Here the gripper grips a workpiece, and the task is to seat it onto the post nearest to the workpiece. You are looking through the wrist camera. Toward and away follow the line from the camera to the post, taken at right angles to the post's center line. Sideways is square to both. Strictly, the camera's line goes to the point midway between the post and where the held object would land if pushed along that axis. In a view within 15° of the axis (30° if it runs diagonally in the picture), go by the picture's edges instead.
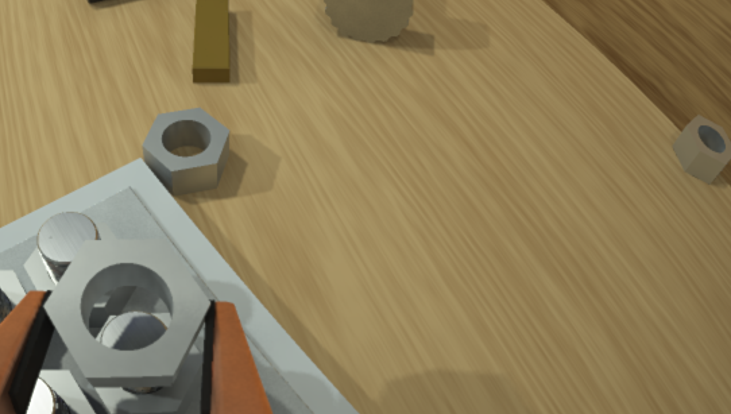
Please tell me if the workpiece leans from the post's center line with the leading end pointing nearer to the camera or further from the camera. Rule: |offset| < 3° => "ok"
Further
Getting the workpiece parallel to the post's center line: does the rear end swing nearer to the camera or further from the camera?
Further
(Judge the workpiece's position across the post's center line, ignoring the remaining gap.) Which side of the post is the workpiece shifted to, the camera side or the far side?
The camera side, 2 mm.
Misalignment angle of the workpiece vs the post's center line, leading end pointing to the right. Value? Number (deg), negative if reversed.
-2
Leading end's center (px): (130, 324)
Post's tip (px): (134, 341)
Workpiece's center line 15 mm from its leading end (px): (127, 308)
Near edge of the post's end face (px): (144, 370)
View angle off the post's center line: 23°
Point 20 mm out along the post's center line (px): (125, 311)
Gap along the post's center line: 15 mm
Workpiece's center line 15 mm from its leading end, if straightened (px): (122, 298)
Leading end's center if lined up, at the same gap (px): (127, 319)
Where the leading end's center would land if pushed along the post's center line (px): (137, 346)
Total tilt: 10°
